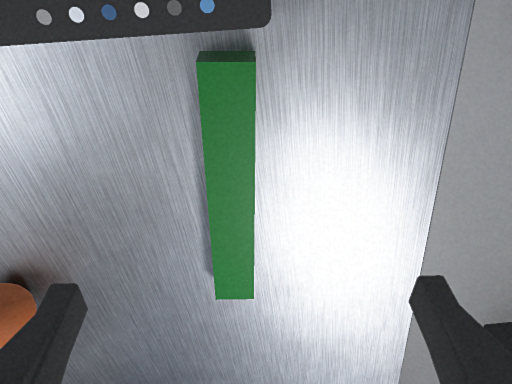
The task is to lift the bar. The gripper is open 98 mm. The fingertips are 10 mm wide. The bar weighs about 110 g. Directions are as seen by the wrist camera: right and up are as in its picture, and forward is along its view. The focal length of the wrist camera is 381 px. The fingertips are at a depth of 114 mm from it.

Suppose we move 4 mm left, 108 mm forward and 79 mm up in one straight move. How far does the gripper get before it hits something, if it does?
All the way
